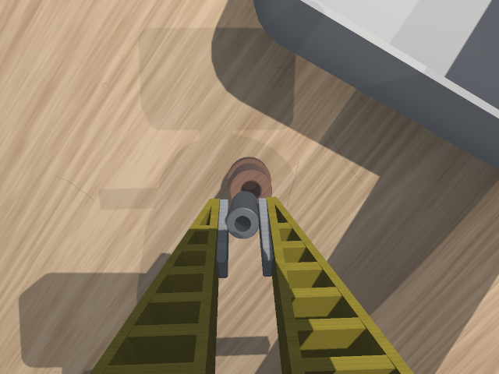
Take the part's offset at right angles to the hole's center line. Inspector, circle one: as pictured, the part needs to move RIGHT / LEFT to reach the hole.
Right
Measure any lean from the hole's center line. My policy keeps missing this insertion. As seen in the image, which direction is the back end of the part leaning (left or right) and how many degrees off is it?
Left, 2 degrees
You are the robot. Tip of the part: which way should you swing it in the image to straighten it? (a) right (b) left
b
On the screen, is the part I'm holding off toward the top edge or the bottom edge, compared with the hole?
top
